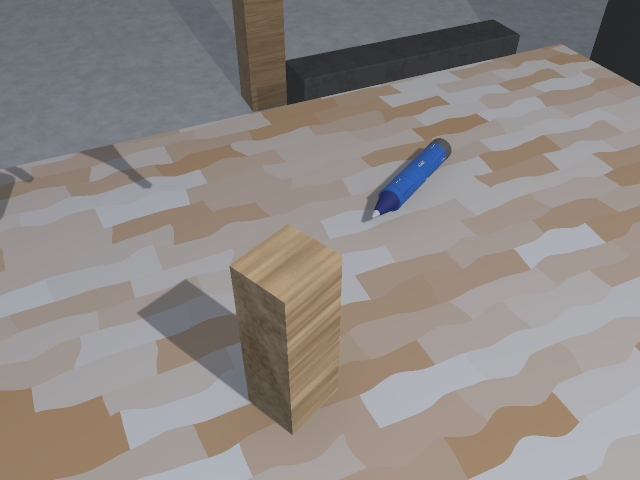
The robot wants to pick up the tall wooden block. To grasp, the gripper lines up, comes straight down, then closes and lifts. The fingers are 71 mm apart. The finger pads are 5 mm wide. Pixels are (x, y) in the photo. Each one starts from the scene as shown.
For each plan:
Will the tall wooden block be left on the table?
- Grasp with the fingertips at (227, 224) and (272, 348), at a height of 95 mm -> Yes
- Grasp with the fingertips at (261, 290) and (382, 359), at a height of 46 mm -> No
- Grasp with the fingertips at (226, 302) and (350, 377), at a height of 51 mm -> No
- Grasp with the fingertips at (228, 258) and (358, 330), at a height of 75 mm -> No
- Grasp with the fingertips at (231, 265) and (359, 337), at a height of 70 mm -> No
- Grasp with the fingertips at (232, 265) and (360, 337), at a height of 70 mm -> No
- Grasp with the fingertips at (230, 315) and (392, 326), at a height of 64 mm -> No
